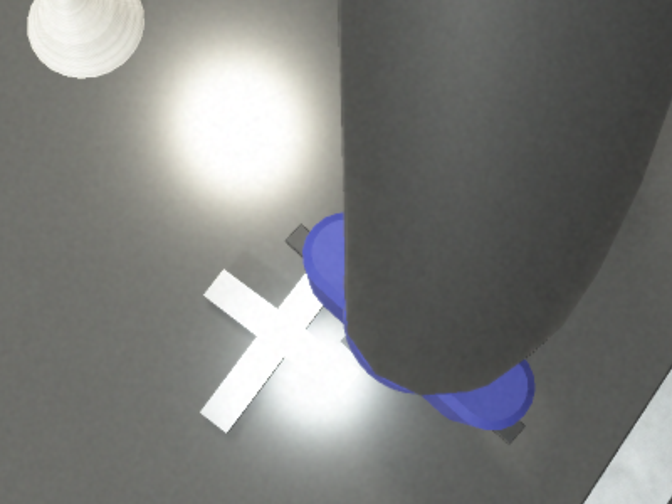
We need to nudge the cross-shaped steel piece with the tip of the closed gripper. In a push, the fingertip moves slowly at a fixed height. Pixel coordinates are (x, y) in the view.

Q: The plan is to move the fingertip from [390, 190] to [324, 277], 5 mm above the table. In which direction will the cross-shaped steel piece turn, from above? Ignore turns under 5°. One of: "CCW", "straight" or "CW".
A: straight
